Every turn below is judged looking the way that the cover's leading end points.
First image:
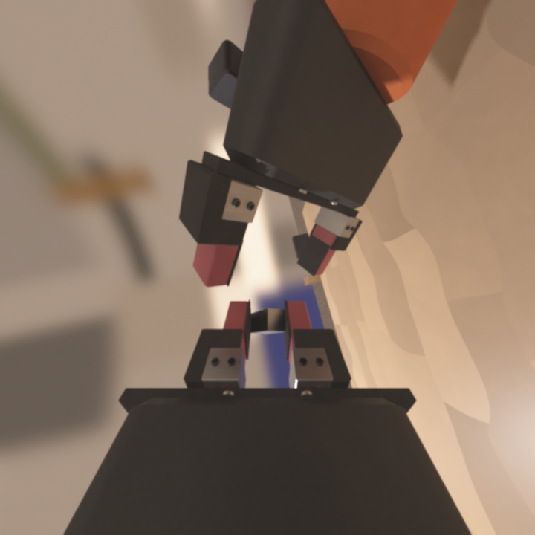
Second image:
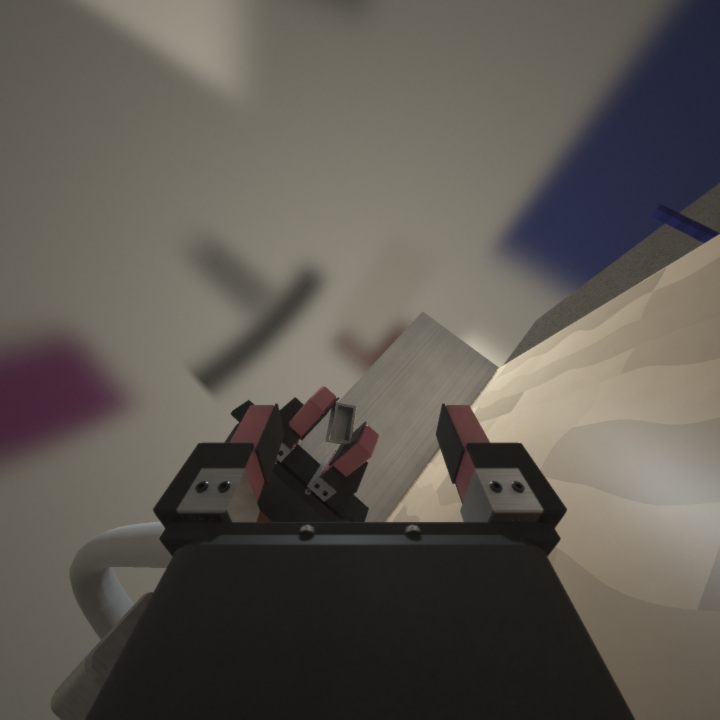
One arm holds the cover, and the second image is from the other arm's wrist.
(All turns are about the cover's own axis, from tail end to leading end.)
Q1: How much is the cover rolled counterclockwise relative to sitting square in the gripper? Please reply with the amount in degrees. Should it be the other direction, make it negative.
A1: -31

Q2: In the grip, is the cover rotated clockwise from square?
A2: yes
